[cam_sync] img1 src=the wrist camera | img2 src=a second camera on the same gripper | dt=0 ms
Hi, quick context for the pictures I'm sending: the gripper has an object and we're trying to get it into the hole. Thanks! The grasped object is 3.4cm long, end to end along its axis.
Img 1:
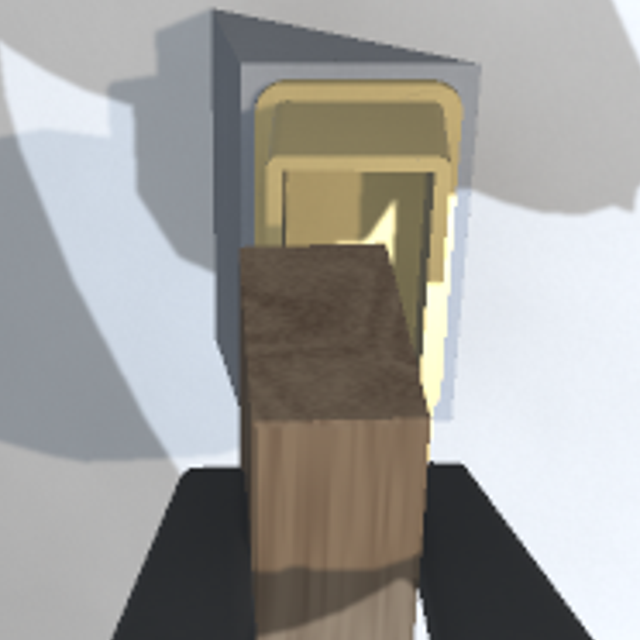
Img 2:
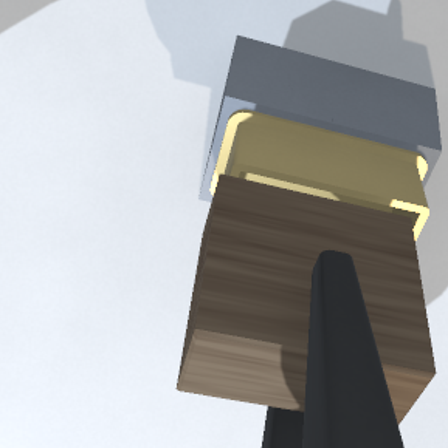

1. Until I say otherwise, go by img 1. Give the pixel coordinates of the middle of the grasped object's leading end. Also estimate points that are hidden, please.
(308, 389)
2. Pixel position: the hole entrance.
(352, 322)
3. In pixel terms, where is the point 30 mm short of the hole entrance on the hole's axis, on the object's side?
(352, 478)
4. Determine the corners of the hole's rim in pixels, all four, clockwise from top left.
(282, 170), (435, 171), (415, 460), (279, 455)
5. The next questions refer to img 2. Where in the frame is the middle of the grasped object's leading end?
(305, 223)
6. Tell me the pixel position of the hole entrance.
(320, 224)
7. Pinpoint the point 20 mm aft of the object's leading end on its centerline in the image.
(305, 308)
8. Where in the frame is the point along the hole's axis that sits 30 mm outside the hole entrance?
(327, 339)
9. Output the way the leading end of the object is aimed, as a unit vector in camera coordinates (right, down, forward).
[0.00, -0.66, 0.75]
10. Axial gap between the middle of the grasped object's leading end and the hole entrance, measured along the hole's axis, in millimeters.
7 mm
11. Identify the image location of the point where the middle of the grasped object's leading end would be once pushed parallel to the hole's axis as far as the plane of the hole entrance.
(305, 201)
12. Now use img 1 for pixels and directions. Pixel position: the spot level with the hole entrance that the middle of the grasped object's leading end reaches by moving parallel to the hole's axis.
(309, 357)
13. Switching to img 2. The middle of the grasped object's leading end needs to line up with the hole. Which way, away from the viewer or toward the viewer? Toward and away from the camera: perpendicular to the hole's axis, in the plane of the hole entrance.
Away
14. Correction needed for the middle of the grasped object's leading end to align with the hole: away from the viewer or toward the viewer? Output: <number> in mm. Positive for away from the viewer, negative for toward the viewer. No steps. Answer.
6
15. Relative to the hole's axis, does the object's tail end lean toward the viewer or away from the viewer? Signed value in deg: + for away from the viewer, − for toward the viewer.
5.1
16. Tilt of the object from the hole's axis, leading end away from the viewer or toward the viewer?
Toward
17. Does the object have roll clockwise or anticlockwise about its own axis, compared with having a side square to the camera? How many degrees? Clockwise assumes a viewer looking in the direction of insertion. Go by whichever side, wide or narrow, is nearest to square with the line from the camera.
Clockwise, 16.3 deg
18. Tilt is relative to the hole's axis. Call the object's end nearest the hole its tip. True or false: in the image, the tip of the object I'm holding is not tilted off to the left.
True
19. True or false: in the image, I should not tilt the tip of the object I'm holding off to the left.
False
